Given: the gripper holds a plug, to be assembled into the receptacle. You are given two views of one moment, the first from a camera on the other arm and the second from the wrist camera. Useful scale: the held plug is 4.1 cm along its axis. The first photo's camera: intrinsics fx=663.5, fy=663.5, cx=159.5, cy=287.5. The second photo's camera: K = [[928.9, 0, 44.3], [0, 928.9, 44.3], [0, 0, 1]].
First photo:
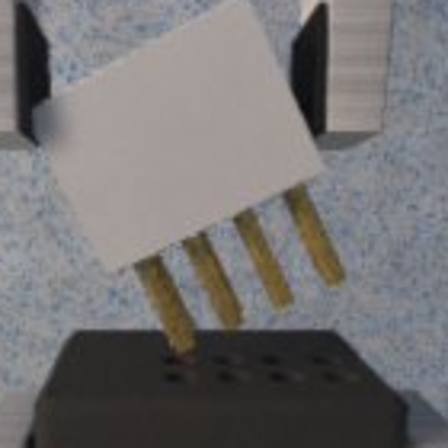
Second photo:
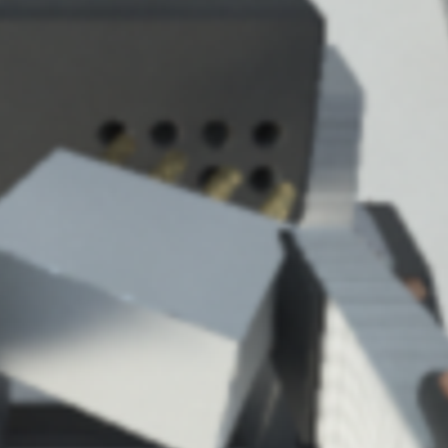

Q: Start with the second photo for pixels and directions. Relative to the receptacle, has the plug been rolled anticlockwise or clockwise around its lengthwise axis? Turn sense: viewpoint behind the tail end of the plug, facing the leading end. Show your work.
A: Across its leading end, its midline runs from (116, 164) to (286, 219)
Matched to the receptacle, that would run from (116, 171) to (287, 212)
So it's rolled about 5° clockwise
So: clockwise
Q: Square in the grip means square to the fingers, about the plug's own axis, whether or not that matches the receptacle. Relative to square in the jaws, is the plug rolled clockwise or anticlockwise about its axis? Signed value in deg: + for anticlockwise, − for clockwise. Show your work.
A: Across its leading end, its midline runs from (116, 164) to (286, 219)
Square in the fingers, that would run from (116, 172) to (287, 211)
So it's rolled about 6° clockwise
So: -6
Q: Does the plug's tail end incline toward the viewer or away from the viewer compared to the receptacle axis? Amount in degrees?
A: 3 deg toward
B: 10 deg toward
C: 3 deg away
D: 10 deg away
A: B
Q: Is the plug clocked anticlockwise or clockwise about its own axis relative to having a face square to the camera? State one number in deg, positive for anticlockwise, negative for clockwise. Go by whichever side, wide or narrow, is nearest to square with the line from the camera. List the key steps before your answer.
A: Across its leading end, its midline runs from (116, 164) to (286, 219)
Square to the camera, that would run from (126, 137) to (273, 246)
So it's rolled about 22° anticlockwise
So: 22
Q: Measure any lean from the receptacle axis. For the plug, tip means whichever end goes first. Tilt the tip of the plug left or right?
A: Left
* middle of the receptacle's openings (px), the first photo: (256, 368)
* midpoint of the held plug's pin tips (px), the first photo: (258, 308)
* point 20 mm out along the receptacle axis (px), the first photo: (260, 241)
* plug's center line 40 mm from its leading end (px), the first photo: (140, 64)
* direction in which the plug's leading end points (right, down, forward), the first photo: [0.45, 0.88, 0.15]
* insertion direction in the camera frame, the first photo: [0.00, 0.98, 0.20]
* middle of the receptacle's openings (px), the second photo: (189, 157)
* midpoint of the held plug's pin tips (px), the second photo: (198, 191)
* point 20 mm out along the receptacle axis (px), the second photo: (209, 226)
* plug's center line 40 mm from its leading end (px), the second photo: (86, 344)
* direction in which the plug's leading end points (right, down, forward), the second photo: [0.45, -0.30, 0.84]
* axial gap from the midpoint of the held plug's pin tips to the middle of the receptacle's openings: 9.7 mm
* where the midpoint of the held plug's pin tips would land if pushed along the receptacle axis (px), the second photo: (189, 159)
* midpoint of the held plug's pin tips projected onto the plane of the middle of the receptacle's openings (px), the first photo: (256, 369)
